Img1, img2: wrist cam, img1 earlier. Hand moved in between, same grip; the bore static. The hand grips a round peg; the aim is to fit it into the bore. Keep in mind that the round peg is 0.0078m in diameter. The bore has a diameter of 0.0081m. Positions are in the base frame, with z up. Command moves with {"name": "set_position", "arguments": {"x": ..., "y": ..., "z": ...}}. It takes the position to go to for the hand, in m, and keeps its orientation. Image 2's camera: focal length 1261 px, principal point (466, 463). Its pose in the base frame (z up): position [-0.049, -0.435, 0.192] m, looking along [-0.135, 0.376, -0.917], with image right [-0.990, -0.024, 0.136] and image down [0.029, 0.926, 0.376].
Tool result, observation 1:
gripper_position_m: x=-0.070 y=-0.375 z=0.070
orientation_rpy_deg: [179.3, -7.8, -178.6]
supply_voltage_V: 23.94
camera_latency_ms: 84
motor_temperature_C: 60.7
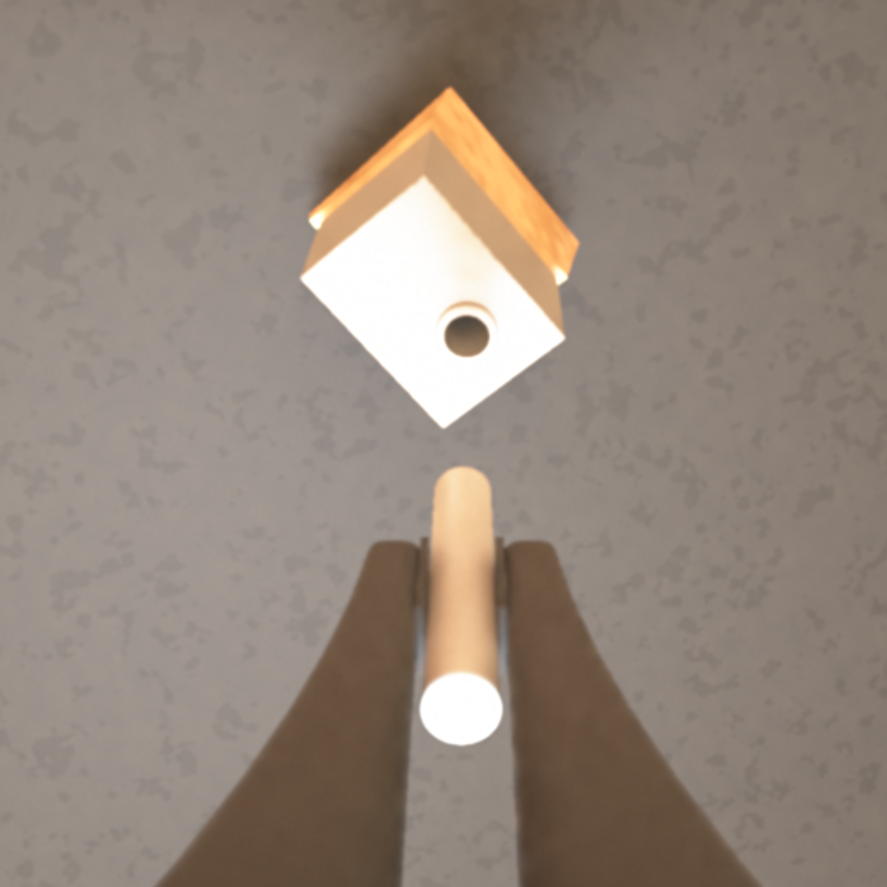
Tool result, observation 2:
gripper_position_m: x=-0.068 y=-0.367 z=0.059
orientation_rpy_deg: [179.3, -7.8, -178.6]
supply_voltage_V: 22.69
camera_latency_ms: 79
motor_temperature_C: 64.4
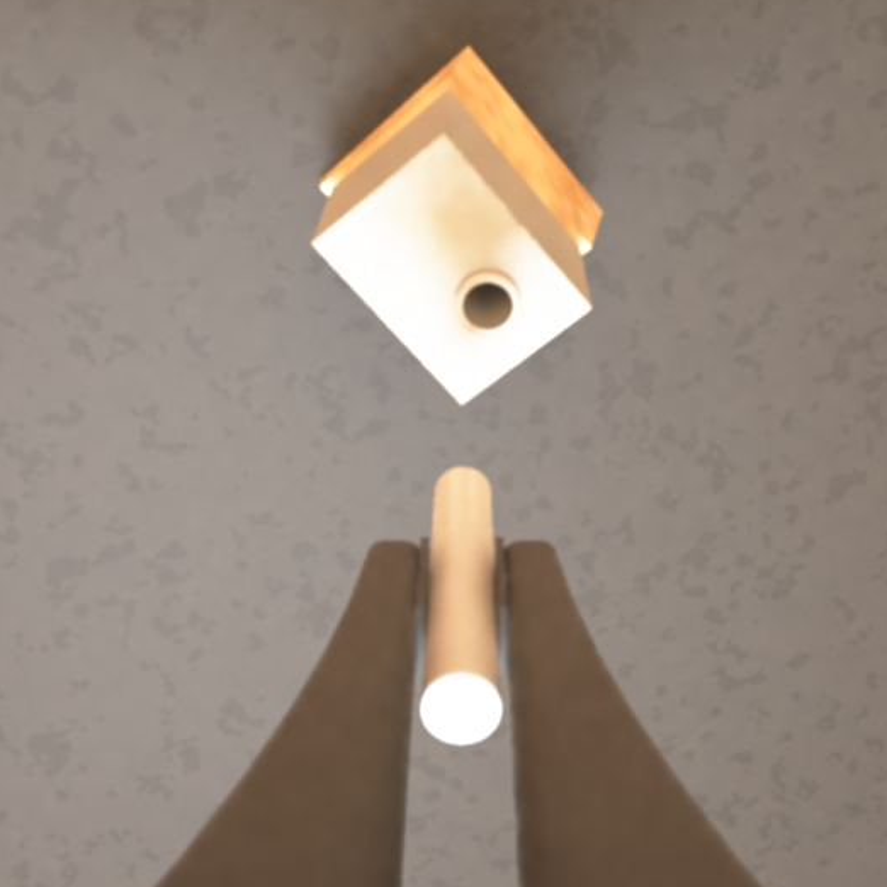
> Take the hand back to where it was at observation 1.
{"name": "set_position", "arguments": {"x": -0.070, "y": -0.375, "z": 0.070}}
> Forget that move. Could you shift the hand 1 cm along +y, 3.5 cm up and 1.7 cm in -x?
{"name": "set_position", "arguments": {"x": -0.085, "y": -0.357, "z": 0.094}}
